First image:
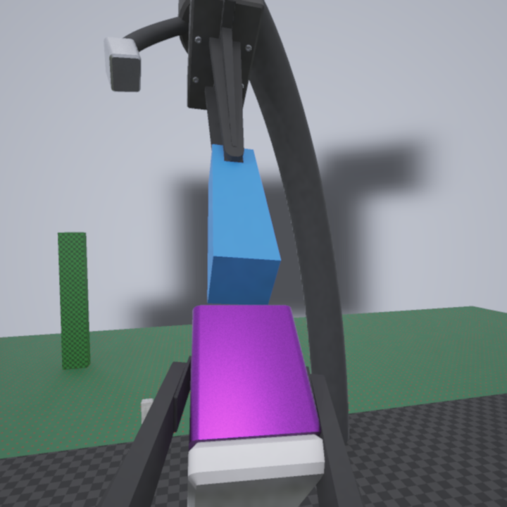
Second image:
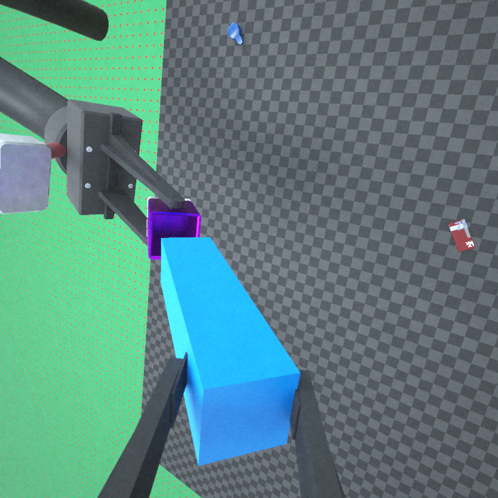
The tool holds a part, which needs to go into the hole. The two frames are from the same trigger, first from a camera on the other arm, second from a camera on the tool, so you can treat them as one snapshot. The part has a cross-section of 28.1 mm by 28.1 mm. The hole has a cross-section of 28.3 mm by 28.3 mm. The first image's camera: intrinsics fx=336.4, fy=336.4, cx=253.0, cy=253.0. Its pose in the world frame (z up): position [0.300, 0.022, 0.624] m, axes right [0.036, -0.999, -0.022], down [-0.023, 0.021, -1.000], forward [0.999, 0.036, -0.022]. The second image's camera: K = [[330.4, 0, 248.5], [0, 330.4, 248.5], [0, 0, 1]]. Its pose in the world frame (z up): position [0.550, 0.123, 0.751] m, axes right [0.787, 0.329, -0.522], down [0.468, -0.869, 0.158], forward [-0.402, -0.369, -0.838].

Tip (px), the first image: (242, 282)
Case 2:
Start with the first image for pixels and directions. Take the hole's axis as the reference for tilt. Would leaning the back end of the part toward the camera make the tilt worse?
No
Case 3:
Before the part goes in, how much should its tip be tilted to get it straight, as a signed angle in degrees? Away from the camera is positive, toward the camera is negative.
+2°
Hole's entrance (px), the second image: (174, 236)
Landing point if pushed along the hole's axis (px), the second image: (179, 243)
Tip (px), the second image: (185, 259)
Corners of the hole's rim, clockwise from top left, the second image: (153, 215), (197, 217), (194, 256), (152, 256)
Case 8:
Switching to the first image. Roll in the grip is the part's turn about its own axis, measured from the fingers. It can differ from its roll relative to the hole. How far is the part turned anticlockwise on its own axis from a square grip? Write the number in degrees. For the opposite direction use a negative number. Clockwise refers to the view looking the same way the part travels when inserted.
-1
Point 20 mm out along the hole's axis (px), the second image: (178, 247)
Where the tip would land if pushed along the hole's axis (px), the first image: (249, 340)
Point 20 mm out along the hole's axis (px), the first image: (234, 293)
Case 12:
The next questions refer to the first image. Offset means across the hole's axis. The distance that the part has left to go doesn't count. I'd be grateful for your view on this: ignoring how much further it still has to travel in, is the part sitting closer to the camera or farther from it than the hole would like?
farther
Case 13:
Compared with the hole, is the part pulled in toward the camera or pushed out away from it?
Pushed out
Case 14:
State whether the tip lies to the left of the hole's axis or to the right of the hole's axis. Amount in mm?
3.8 mm right
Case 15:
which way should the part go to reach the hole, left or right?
left
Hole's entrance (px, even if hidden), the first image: (238, 335)
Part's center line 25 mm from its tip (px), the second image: (192, 278)
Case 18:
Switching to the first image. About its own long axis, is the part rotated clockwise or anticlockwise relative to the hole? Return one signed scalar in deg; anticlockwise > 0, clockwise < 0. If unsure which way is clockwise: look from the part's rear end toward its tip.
2
